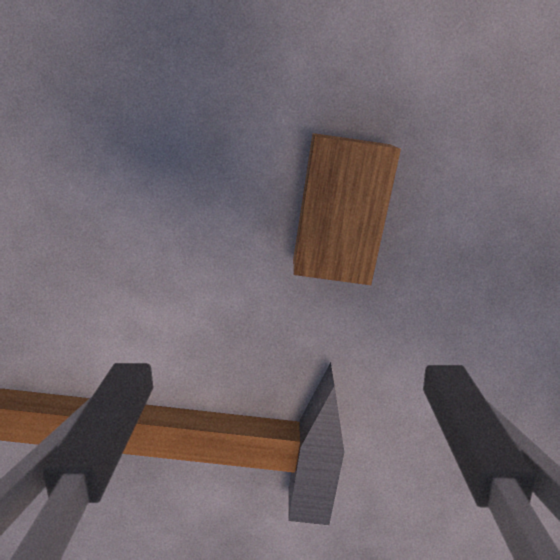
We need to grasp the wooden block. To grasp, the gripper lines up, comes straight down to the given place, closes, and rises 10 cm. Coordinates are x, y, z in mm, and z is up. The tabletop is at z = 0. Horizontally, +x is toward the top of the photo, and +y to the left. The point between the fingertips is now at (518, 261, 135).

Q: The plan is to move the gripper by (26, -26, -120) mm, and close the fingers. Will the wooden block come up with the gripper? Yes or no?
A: Yes
